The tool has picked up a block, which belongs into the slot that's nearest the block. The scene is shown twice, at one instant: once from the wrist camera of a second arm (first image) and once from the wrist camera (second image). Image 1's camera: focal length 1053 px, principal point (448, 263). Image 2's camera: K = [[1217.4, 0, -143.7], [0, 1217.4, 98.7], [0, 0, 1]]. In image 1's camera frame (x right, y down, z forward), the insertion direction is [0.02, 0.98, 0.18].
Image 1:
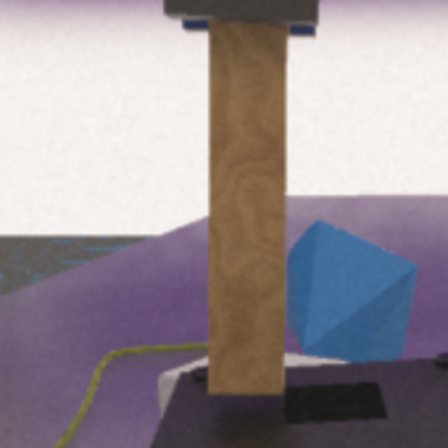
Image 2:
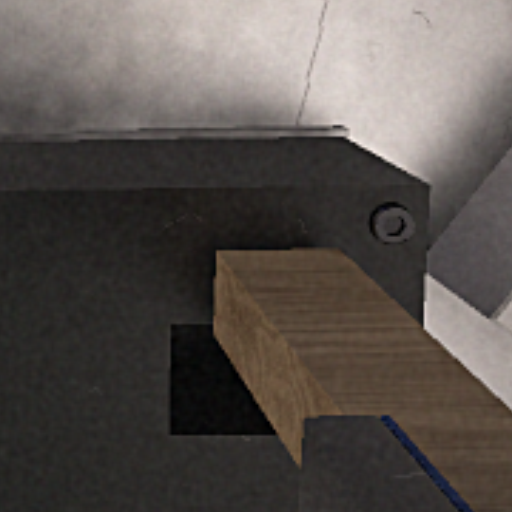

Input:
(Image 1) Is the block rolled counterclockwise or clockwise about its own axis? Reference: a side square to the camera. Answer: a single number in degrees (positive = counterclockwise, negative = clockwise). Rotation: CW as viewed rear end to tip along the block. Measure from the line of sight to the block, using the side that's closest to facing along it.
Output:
-3
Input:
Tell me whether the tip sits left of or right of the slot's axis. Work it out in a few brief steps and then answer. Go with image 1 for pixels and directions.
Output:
Tip at (248, 382), slot at (333, 401)
Gap along the axis ≈ 3.7 mm
Pushed straight in, it lands at (249, 401)
Its miss has a component of 84.4 px left
Scale that way ≈ 5.66 px/mm
Offset = 84.4 / 5.66 = 14.9 mm
So: left
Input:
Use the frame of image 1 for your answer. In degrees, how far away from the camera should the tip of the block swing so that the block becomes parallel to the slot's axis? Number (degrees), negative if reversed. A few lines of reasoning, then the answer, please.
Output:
If it were straight, the block would be seen about 74° from end-on
It's seen about 75° from end-on
Its rear end leans 75 - 74 = 1° farther from the camera, so its tip points closer to the camera
So: 1
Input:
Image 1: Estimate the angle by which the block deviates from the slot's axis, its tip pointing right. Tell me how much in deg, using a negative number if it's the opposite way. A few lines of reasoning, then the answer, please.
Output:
Tip at (248, 382)
50 mm back along its center line: (249, 98)
If it were straight, that would be at (233, 98)
The difference has a component of 16.3 px right
At about 5.96 px/mm, that's 16.3 / 5.96 = 2.7 mm
Its rear end leans asin(2.7 / 50) = 3° that way, so its tip points left
So: -3
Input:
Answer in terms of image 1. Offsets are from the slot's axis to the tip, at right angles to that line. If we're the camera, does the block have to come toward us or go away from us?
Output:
toward us
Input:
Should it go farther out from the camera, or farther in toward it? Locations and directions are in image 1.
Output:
Farther in toward the camera, 3.2 mm.
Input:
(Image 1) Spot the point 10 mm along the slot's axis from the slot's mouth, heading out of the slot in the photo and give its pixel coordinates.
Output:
(331, 347)
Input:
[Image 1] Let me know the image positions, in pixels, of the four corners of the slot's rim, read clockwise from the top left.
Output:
(284, 386), (378, 381), (388, 418), (283, 424)
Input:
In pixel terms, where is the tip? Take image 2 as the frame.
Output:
(275, 291)
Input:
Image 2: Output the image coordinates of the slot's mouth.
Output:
(245, 379)
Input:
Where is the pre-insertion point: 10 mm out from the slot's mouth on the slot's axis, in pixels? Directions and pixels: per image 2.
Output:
(263, 407)
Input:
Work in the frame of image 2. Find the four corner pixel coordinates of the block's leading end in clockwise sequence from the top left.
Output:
(216, 250), (338, 248), (333, 331), (212, 332)
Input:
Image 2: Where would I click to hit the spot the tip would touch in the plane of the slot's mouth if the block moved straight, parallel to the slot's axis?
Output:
(267, 283)
